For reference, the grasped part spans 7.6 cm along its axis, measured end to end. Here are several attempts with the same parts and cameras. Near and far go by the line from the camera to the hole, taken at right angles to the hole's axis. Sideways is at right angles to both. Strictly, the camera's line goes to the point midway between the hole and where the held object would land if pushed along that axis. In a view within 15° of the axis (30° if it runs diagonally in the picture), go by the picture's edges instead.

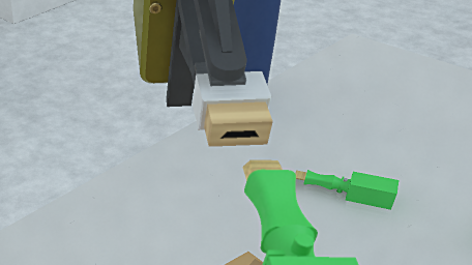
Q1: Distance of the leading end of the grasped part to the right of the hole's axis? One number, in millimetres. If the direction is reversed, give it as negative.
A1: 3.5

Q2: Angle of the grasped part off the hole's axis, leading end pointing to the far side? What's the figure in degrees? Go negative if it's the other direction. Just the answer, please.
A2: 1

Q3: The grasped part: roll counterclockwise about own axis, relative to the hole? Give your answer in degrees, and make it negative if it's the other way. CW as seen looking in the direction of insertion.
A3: -4

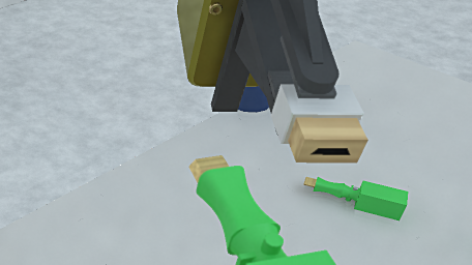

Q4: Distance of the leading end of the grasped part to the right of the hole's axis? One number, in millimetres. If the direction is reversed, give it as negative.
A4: -30.6

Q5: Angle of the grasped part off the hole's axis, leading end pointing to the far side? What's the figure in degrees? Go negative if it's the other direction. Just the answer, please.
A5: -6

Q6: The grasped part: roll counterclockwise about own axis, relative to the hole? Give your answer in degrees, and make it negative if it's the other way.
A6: 0

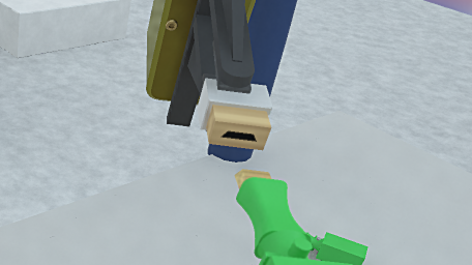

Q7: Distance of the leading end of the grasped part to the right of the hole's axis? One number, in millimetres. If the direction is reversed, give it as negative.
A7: 1.6

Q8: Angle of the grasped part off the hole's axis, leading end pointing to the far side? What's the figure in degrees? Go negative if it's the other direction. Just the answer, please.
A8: -2

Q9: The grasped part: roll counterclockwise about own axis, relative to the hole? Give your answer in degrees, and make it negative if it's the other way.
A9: -4

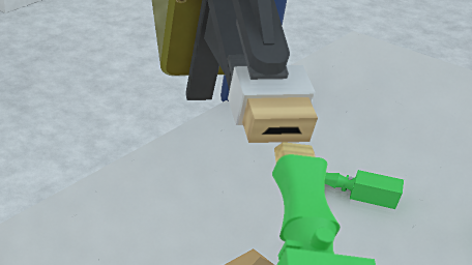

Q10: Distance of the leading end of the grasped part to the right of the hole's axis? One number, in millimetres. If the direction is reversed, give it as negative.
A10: 1.6

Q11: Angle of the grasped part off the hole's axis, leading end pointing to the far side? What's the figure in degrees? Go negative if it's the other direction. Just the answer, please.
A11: 0

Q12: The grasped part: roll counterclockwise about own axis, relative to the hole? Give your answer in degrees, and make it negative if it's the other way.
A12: -5

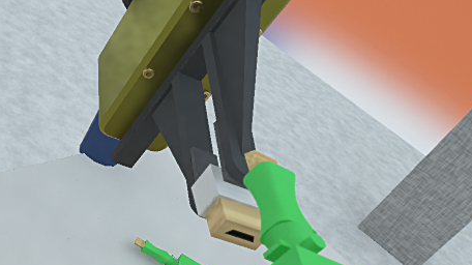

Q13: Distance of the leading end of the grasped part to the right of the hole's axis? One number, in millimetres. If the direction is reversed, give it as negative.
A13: 12.5

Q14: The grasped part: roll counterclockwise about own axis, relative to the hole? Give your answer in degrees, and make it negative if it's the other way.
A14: -4

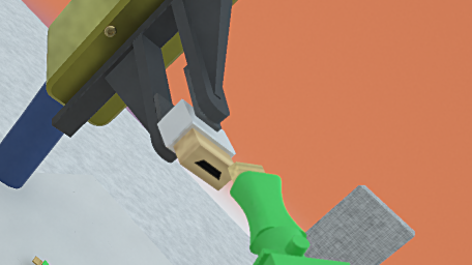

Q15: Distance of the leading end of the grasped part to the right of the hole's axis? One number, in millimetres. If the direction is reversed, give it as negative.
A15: 9.5

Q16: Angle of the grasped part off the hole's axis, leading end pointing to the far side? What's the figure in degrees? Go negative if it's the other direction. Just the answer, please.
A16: -2

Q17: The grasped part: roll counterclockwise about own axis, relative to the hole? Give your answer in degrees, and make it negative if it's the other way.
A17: 27

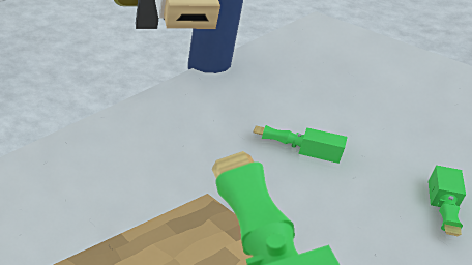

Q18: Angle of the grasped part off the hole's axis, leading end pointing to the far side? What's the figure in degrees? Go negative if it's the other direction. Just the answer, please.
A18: -3

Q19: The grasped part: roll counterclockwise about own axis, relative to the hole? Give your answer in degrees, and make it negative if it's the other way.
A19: 20

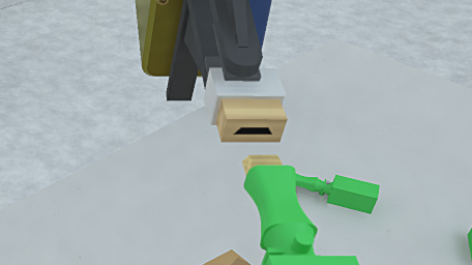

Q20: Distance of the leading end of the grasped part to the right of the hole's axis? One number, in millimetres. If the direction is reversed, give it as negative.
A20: 0.0

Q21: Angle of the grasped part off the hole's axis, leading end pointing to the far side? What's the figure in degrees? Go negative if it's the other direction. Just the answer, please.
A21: 0

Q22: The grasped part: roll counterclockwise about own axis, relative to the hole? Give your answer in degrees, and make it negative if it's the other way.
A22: 0
